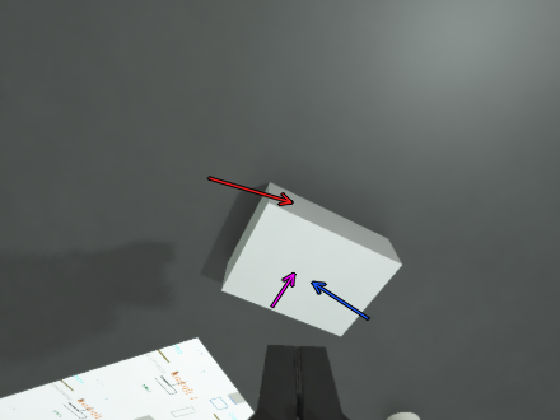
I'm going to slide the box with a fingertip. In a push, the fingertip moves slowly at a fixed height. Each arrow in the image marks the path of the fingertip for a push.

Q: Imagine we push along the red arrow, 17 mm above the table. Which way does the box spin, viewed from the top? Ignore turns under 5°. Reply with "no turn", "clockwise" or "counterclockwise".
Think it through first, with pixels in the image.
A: The push goes from (209, 178) to (290, 202).
In the image, it goes mostly right.
The center of mass is at (307, 263).
The push's line passes above the center of mass.
Pushing right, above the center of mass, turns it clockwise.
Answer: clockwise
